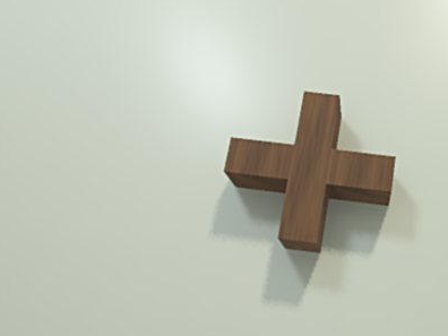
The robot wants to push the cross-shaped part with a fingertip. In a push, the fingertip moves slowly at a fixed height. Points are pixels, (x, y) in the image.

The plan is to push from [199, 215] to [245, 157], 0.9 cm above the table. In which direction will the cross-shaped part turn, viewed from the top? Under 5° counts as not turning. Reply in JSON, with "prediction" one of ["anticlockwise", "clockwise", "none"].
{"prediction": "clockwise"}
